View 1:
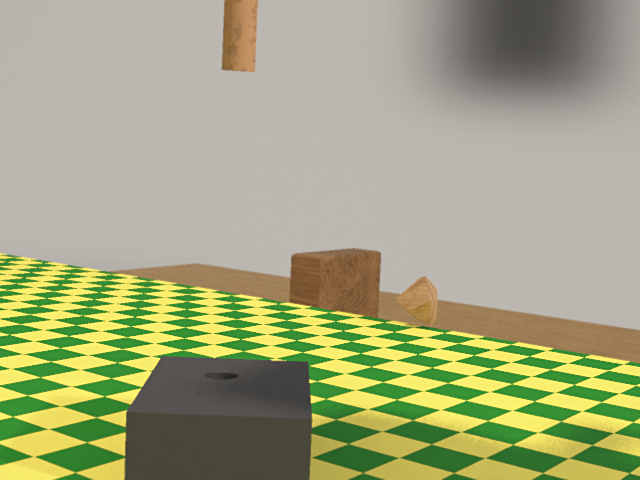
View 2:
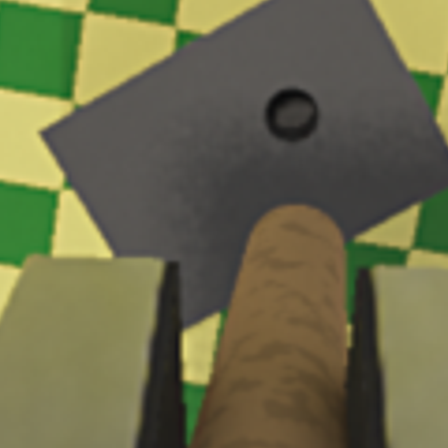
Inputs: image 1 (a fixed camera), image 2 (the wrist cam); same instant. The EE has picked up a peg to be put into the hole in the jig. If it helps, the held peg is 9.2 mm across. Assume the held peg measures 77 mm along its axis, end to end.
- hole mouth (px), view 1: [221, 375]
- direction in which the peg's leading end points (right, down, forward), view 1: [-0.06, 0.99, 0.16]
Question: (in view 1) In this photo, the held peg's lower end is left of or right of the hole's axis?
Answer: right
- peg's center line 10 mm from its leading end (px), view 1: [239, 34]
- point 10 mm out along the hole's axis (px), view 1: [222, 340]
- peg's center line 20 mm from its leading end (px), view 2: [286, 329]
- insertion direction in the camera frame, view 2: [0.02, -0.18, 0.98]
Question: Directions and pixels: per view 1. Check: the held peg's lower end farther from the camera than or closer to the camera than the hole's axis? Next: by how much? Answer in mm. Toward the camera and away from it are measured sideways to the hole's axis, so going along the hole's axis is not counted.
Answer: 2 mm closer
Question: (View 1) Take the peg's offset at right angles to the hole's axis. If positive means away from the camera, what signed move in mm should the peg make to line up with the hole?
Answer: +2 mm
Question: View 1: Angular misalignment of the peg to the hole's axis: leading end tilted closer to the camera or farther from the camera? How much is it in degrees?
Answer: 4.0 degrees farther
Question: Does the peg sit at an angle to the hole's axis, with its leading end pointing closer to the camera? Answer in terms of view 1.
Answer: no
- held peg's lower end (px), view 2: [296, 252]
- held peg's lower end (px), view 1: [238, 70]
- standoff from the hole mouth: 86 mm
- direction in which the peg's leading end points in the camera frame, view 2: [0.08, -0.22, 0.97]
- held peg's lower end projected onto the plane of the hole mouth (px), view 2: [286, 129]
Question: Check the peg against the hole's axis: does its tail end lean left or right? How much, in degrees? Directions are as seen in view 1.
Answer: 0.2 degrees right
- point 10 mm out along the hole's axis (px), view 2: [292, 122]
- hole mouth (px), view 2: [291, 115]
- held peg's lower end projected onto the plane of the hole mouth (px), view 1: [226, 377]
